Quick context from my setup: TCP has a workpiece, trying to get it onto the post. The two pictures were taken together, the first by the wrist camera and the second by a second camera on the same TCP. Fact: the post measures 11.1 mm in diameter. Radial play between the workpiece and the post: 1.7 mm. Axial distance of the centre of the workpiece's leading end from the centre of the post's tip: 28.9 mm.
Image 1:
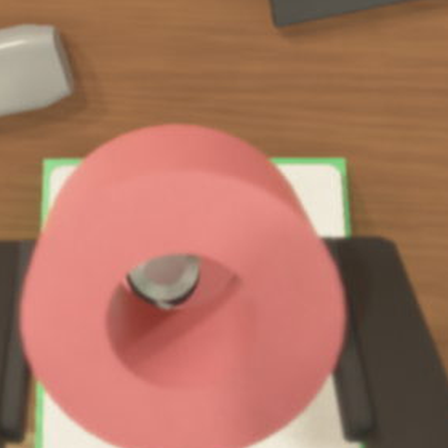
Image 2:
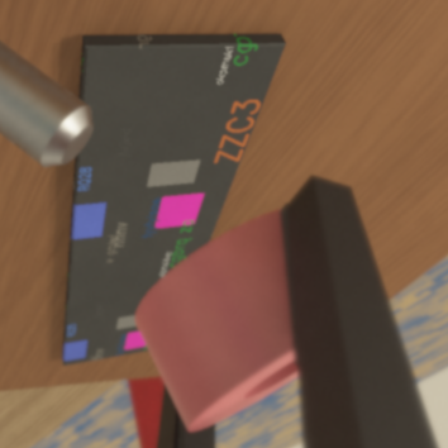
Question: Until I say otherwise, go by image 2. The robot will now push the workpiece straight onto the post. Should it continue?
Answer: Not yet. Tilt the workpiece's tail end 21° toward the top of the picture and 20° further from the camera, pivoting on its leading end. Then push it straight on.
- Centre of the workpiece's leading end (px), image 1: (175, 252)
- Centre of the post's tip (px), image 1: (163, 262)
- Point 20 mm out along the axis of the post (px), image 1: (164, 254)
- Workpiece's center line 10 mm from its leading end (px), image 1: (179, 294)
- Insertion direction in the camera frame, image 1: [0.04, 0.25, 0.97]
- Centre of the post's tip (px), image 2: (77, 144)
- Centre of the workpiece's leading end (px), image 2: (231, 269)
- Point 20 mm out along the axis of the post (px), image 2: (186, 226)
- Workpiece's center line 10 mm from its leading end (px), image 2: (268, 330)
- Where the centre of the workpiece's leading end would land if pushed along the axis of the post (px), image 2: (74, 151)
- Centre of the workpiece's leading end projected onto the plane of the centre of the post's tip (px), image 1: (171, 264)
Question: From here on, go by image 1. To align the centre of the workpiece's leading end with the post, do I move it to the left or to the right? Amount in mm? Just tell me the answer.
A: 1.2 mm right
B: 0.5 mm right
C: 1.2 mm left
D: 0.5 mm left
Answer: C
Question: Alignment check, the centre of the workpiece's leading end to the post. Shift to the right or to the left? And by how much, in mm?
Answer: Left, 1.2 mm
